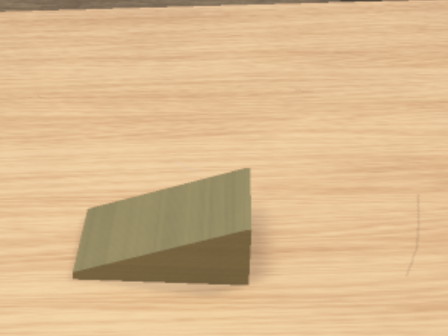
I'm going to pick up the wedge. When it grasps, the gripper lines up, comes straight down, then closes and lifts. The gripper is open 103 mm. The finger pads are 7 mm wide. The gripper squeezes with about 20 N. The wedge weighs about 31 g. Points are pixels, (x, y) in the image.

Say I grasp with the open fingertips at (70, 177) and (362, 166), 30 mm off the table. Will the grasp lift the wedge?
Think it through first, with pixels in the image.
Way in: clear.
Between the pads: nothing. They close 7 mm short of it.
Answer: No.
